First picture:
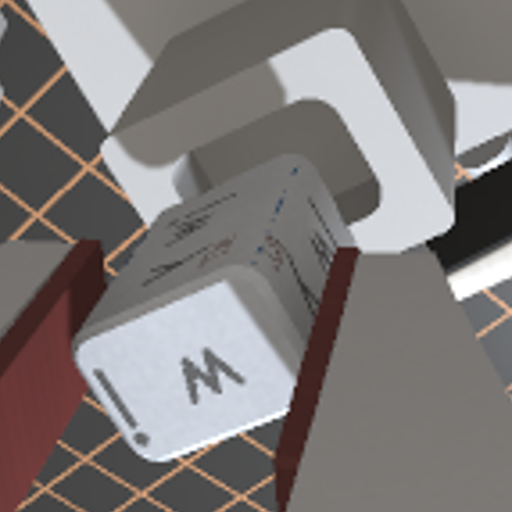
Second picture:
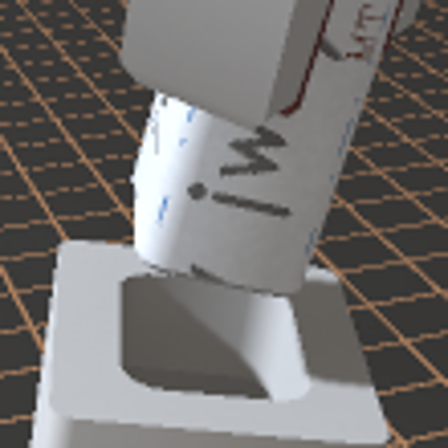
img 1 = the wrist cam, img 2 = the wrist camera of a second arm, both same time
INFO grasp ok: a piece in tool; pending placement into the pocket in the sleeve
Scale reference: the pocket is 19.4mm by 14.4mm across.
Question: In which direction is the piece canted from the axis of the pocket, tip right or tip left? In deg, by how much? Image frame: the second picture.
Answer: left, 6°
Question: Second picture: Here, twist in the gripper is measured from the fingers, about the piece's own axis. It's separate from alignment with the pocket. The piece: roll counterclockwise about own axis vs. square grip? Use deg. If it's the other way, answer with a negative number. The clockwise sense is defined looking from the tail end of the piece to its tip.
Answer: 26
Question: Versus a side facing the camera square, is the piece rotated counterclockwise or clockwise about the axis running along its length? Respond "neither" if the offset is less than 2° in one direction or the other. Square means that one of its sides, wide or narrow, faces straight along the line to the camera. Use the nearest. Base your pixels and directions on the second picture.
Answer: counterclockwise
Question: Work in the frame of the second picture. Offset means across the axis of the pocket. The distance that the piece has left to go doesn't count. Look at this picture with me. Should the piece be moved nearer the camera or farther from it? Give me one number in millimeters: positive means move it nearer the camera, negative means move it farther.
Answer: +1.5 mm
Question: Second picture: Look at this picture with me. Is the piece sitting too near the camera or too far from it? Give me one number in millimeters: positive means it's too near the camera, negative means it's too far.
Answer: -1.5 mm
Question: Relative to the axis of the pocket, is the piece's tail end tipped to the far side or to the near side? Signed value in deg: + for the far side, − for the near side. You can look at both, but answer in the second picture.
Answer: -1
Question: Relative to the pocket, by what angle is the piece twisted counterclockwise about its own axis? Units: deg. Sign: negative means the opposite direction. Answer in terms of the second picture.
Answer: 0
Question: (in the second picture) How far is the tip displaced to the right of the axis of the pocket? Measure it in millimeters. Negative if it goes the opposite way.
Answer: -1.3
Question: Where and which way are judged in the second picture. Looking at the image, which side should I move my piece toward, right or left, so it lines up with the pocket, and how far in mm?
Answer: Right, 1.3 mm
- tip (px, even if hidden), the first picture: x=255, y=237
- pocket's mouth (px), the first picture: x=275, y=186
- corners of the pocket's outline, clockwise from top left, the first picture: x=159, y=165, x=324, y=87, x=393, y=205, x=232, y=276
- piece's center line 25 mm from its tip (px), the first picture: x=198, y=360
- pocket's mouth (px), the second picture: x=211, y=333
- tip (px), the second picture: x=212, y=235
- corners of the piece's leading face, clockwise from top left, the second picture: x=139, y=176, x=272, y=207, x=292, y=300, x=142, y=268
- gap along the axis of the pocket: 7.6 mm
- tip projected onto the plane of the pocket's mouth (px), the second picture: x=196, y=321
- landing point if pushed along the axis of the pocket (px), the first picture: x=266, y=201
